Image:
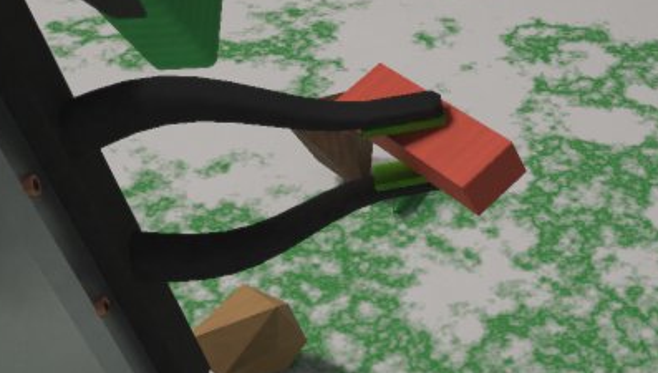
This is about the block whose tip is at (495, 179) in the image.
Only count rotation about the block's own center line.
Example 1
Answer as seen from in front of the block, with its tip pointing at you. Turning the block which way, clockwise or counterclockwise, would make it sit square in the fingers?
Clockwise
